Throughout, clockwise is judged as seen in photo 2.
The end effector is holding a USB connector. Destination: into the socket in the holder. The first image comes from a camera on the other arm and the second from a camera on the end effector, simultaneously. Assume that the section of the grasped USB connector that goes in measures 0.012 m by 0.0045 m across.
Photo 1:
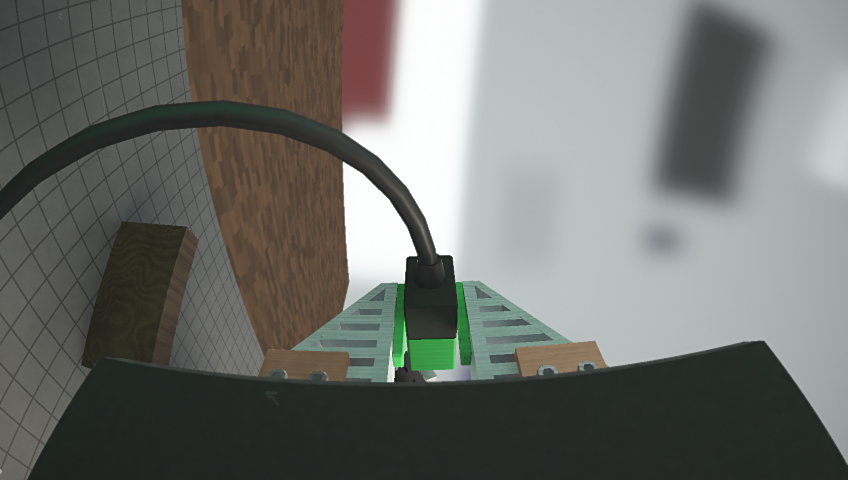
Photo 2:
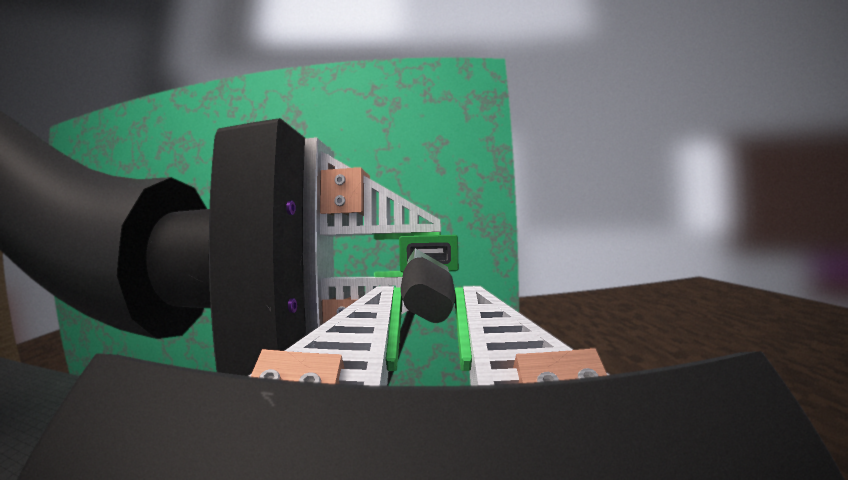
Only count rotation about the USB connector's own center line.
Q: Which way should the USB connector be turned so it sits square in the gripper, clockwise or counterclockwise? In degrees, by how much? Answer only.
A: 31.4° counterclockwise
